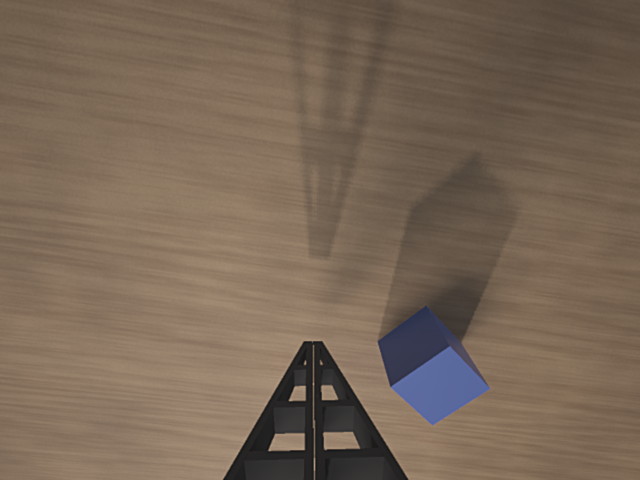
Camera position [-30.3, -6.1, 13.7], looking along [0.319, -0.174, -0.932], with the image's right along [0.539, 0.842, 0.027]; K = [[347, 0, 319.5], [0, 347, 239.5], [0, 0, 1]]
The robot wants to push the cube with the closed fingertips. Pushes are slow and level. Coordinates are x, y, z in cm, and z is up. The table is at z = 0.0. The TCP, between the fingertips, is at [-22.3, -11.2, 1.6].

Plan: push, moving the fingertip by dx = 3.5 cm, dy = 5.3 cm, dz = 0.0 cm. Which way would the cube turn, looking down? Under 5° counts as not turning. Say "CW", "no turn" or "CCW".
CW

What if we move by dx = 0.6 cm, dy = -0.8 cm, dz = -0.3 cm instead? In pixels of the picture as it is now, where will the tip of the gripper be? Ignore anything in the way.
[305, 358]

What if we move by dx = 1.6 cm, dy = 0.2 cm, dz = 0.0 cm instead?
[337, 367]

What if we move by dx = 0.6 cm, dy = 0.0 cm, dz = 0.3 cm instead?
[320, 359]

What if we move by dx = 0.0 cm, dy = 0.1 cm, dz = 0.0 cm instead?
[314, 344]

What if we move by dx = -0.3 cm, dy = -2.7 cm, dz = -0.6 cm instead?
[259, 358]

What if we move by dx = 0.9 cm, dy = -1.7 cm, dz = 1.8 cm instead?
[288, 409]
